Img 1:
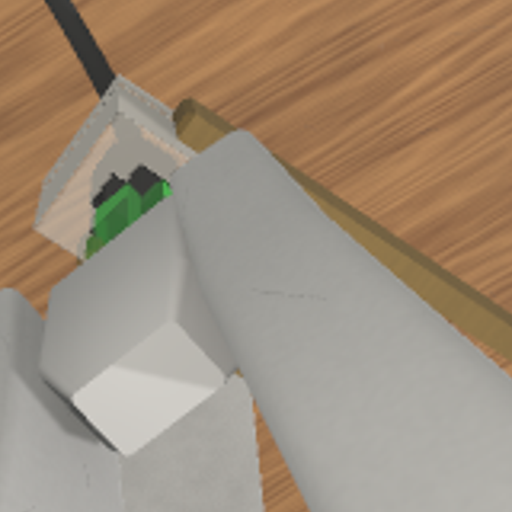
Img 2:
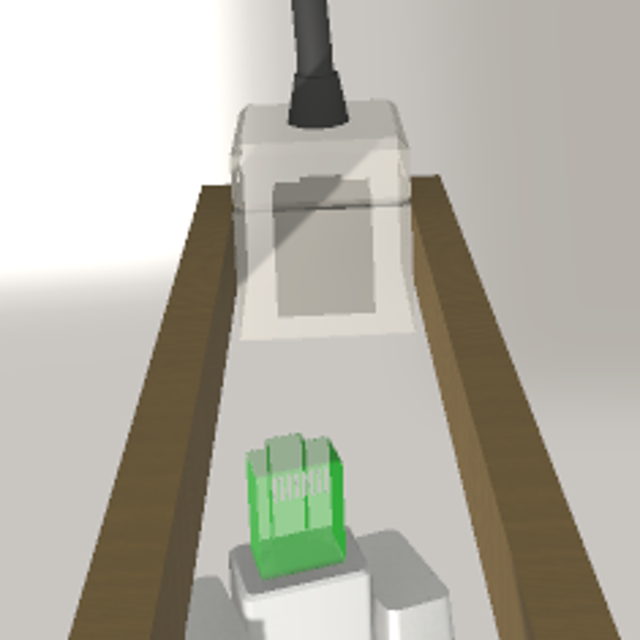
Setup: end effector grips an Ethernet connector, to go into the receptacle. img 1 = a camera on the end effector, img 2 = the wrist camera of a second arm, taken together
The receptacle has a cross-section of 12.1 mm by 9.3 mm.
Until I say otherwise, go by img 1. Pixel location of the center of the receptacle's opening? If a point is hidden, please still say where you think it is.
(135, 211)
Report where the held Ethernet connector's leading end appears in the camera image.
(142, 229)
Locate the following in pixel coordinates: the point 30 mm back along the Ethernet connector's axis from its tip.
(147, 345)
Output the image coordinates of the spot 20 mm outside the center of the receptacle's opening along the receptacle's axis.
(136, 267)
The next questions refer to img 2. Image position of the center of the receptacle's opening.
(326, 302)
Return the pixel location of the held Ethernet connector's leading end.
(293, 455)
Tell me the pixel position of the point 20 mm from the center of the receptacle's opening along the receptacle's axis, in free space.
(332, 447)
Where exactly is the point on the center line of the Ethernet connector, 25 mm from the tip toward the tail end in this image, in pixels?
(301, 623)
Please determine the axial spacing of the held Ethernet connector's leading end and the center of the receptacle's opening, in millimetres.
23 mm
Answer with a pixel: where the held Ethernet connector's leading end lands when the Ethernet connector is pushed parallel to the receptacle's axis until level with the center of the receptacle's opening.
(285, 295)
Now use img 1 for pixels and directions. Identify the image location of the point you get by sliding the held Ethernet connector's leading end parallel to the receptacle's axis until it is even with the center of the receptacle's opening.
(140, 170)
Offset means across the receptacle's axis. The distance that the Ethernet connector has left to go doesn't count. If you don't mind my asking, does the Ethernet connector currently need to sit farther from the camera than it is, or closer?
farther
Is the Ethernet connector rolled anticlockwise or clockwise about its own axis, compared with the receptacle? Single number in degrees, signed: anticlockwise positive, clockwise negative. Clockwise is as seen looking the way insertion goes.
-15
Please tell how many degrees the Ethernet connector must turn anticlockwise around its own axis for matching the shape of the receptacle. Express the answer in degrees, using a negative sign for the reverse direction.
15
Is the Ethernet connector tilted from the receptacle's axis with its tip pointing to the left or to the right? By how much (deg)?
0 degrees
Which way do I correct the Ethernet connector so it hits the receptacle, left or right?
left
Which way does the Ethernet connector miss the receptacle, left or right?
right
